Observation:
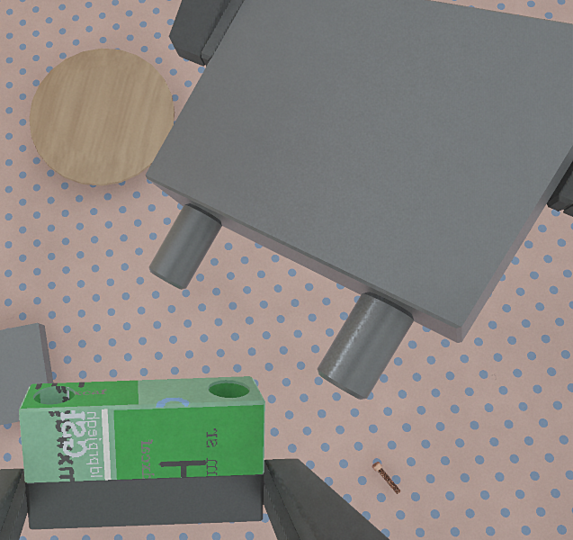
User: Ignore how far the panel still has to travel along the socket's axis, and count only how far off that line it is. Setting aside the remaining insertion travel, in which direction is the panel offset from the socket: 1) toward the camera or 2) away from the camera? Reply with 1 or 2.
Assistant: 1

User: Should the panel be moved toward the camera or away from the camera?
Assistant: away from the camera

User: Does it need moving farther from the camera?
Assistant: Yes.

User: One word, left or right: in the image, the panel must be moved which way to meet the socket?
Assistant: left

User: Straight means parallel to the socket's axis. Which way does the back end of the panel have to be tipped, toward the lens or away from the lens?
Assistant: Toward the lens

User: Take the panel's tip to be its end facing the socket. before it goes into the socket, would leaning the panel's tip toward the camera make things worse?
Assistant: yes

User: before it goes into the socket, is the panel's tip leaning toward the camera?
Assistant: yes

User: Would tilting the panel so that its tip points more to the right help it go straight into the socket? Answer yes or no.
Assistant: yes
